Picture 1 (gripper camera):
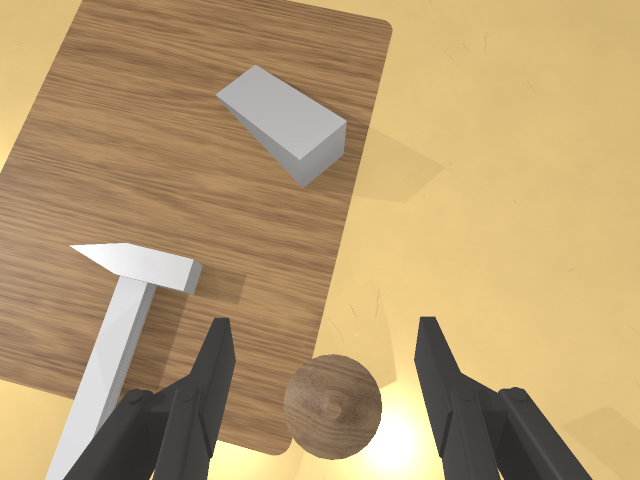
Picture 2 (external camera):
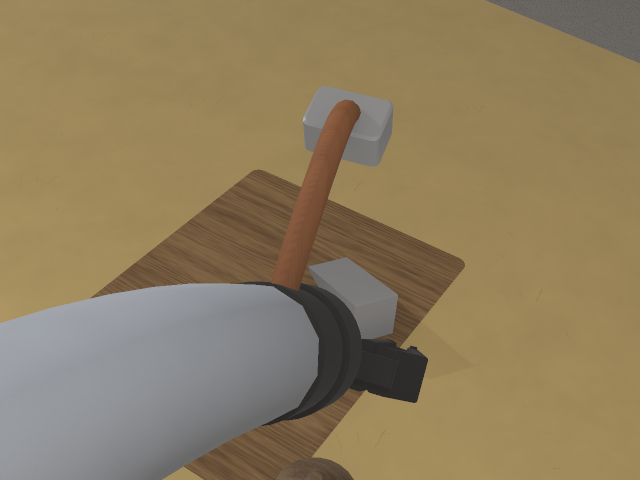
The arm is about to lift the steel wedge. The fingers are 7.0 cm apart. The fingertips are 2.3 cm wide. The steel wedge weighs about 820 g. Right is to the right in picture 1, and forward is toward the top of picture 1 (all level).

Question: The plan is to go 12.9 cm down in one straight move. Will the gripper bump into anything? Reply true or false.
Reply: true
